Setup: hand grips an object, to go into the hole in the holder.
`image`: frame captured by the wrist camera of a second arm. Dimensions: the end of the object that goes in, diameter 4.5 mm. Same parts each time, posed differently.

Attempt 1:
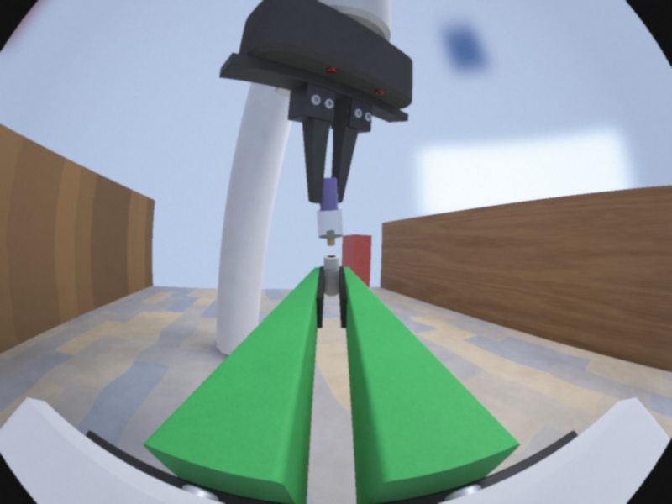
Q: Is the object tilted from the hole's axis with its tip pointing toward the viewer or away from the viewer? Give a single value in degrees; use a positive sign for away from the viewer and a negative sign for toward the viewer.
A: -1

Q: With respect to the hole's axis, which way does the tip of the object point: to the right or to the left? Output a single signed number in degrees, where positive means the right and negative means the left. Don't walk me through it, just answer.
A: 3

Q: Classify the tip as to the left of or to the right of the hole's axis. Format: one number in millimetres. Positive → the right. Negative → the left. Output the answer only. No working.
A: -0.1

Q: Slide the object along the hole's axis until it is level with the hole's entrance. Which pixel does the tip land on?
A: (331, 256)

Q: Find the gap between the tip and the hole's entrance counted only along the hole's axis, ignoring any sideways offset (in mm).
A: 6.5

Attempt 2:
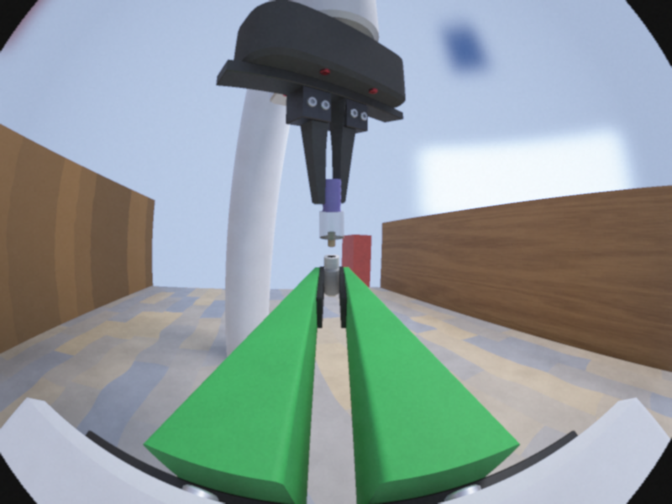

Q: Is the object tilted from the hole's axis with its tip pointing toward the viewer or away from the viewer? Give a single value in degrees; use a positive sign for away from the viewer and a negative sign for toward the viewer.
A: 0

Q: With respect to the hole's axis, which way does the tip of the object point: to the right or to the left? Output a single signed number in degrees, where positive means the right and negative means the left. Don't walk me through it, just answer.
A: 0

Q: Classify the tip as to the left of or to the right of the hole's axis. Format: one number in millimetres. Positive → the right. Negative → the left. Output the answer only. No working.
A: 0.0

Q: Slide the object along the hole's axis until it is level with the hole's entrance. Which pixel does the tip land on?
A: (331, 256)

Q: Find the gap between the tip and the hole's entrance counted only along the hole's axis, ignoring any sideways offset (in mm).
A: 5.8

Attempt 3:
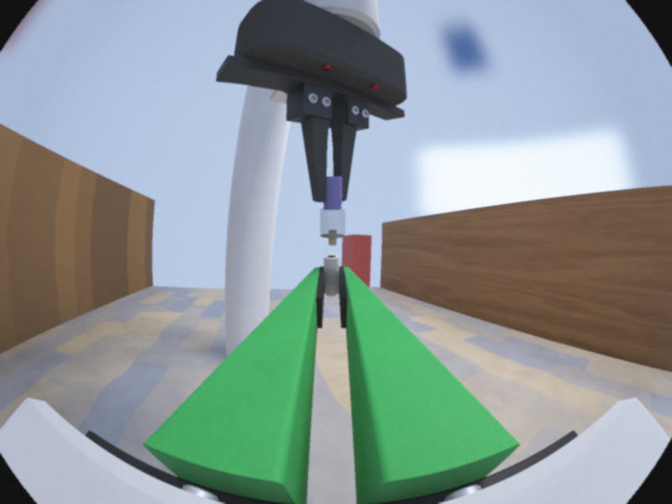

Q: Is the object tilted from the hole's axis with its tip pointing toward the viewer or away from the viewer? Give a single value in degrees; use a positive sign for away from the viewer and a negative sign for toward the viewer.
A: 0

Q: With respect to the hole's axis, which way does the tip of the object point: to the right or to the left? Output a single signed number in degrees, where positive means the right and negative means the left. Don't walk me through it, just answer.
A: 0

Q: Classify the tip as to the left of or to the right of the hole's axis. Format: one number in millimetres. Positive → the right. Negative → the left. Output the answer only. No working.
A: 0.5

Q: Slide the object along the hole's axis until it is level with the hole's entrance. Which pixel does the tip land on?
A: (332, 257)

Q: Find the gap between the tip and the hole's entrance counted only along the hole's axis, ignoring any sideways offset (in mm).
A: 7.1

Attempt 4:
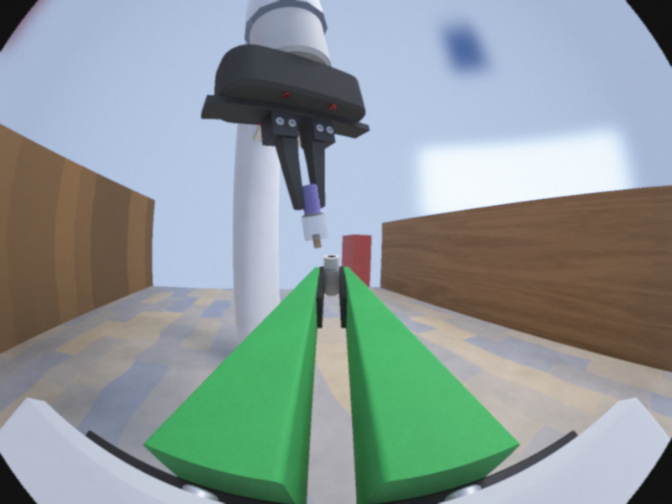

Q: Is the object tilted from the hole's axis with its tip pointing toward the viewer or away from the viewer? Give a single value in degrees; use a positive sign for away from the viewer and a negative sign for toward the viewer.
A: -13

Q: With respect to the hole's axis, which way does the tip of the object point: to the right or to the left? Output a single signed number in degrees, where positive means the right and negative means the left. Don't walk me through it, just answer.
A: 9

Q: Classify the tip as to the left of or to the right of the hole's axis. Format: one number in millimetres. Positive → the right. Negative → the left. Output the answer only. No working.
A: -7.8

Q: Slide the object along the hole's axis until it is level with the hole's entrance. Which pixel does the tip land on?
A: (318, 253)

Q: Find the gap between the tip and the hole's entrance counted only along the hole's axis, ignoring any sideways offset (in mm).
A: 3.5

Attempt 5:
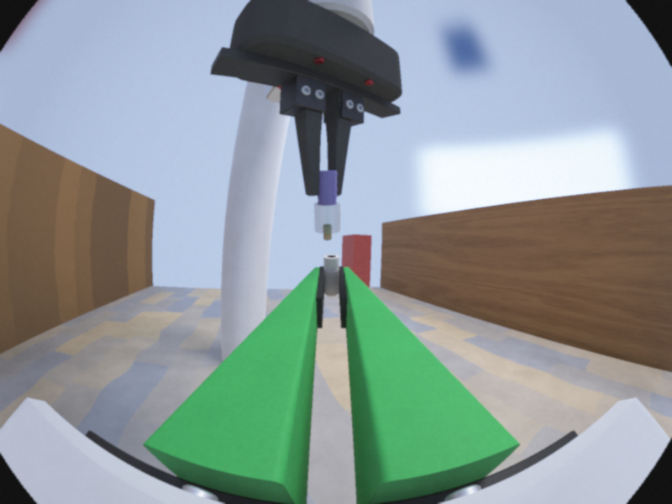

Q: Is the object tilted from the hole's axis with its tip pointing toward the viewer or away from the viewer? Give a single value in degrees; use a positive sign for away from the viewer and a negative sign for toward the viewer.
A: 5

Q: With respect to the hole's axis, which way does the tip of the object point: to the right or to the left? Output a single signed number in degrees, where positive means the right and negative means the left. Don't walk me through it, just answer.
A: 0

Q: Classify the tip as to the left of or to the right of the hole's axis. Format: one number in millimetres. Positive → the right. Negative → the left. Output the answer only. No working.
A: -2.3

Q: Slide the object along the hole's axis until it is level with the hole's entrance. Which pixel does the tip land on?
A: (327, 257)

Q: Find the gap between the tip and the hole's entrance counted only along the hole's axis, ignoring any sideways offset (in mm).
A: 10.2

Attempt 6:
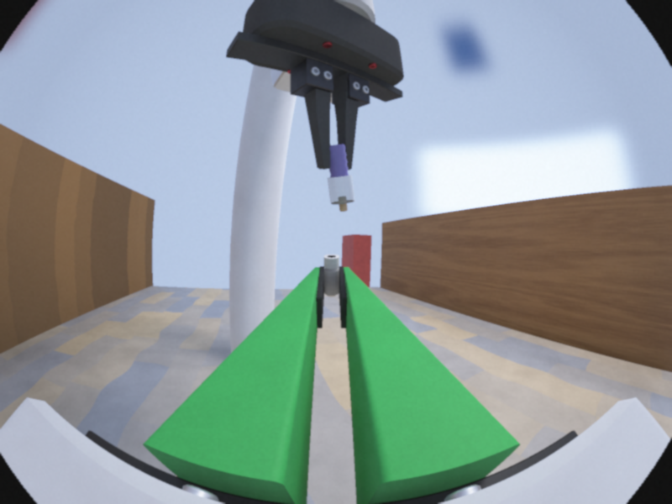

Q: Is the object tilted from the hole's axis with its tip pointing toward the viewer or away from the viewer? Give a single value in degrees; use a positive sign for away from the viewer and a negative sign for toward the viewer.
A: 5

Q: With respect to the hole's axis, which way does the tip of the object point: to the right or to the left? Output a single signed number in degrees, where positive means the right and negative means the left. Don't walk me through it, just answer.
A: 7

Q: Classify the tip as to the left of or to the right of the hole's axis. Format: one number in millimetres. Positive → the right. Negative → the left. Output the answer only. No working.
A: 6.7

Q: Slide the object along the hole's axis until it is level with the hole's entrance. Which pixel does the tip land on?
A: (343, 254)

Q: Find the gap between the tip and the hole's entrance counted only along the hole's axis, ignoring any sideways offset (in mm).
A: 25.2

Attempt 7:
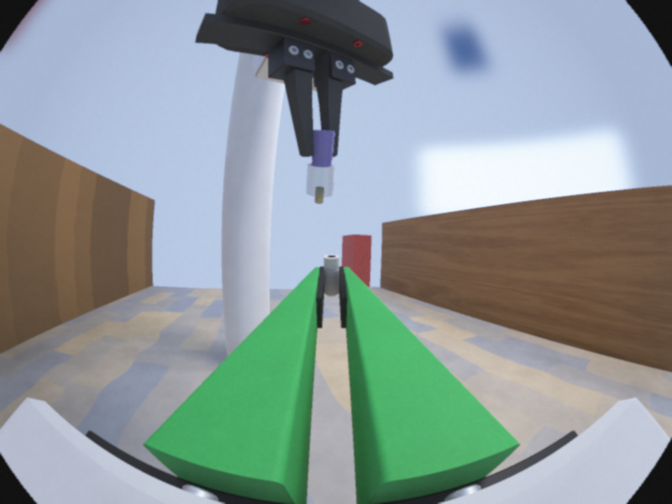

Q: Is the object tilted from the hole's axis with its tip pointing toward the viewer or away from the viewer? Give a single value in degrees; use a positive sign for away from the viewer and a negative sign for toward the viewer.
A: 15

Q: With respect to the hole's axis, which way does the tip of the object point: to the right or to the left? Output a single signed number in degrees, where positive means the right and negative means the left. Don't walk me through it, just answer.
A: -4

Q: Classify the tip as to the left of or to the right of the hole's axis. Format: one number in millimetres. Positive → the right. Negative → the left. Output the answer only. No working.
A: -6.7

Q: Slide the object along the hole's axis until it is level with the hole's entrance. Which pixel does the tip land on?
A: (319, 259)

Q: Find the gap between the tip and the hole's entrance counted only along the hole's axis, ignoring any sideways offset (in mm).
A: 30.4

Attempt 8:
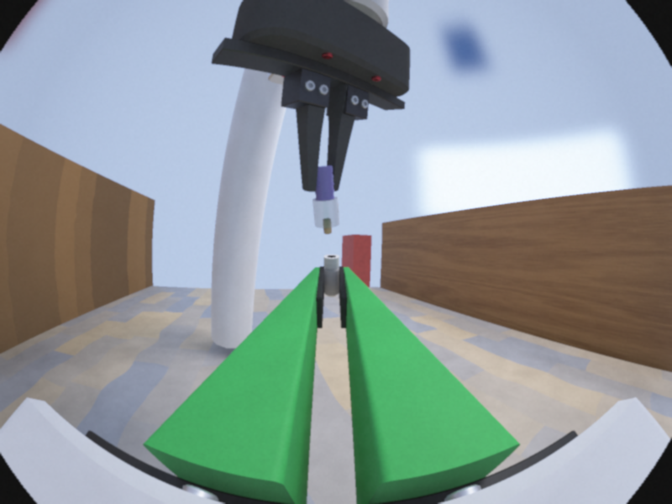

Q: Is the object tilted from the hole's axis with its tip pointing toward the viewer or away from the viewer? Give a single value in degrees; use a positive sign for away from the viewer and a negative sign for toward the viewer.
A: 9

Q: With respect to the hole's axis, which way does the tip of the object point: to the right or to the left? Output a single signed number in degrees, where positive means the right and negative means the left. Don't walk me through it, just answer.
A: 4

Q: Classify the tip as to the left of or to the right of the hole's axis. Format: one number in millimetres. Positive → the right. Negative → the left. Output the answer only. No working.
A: -2.0

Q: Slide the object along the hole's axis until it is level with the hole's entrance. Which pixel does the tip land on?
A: (328, 255)

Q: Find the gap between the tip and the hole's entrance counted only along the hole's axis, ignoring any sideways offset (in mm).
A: 13.0
